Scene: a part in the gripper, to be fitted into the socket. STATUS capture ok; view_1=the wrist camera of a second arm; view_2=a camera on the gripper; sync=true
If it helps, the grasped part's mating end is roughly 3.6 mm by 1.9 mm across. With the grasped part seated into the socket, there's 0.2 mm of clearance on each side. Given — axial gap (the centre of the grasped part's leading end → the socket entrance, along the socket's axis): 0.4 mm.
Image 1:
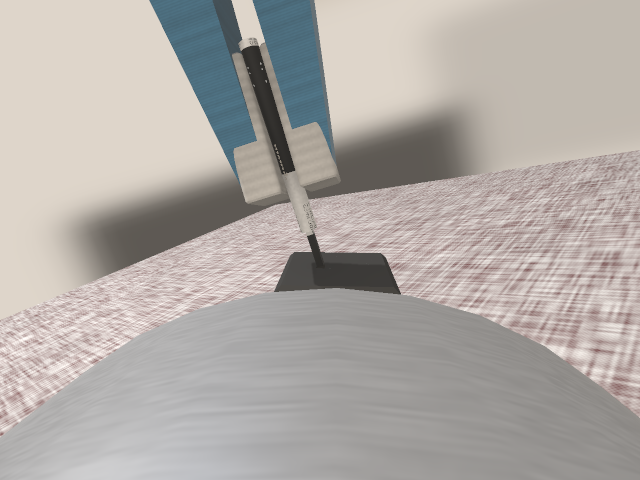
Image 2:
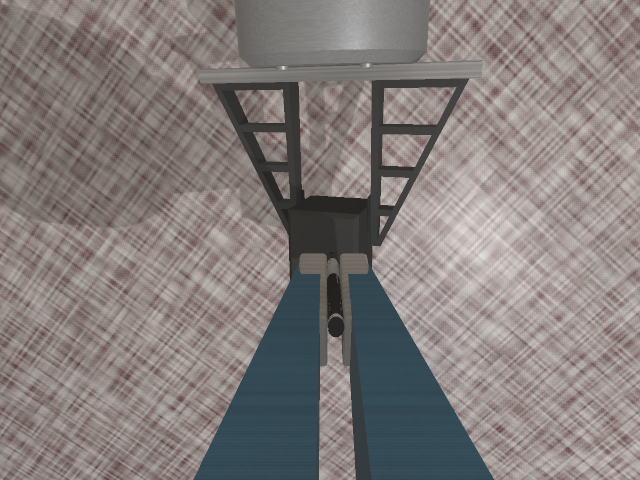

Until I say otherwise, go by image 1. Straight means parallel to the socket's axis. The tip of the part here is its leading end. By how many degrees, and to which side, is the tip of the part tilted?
18° to the right

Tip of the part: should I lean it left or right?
Left.

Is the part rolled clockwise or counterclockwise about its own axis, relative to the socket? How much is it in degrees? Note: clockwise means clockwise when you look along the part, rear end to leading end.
Can't tell exactly from this view: somewhere between 7° clockwise and 23° counterclockwise. I'd look again from closer, or from another side.

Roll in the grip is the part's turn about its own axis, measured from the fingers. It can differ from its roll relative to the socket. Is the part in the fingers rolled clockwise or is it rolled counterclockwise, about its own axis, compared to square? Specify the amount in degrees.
Unclear from this view: probably between 8° clockwise and 22° counterclockwise. I'd look again from closer, or from another side.

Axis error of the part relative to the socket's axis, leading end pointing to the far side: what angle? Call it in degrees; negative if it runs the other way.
0

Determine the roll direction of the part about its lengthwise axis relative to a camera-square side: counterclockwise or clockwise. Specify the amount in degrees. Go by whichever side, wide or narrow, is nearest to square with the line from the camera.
Hard to tell from this view: somewhere between 33° clockwise and 5° counterclockwise. A closer look or another angle would help.
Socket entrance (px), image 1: [320, 266]
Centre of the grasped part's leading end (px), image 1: [320, 264]
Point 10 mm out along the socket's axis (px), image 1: [321, 232]
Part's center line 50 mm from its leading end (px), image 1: [263, 90]
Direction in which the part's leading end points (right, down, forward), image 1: [0.30, 0.93, 0.21]
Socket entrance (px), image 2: [332, 256]
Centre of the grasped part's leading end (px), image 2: [331, 257]
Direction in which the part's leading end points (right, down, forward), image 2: [0.00, -0.29, 0.96]
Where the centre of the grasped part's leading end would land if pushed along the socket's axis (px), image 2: [332, 256]
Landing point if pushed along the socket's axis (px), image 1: [320, 266]

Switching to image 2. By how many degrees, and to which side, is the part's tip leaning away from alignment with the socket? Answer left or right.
18 degrees, left

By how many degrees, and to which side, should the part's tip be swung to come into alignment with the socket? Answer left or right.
18 degrees, right
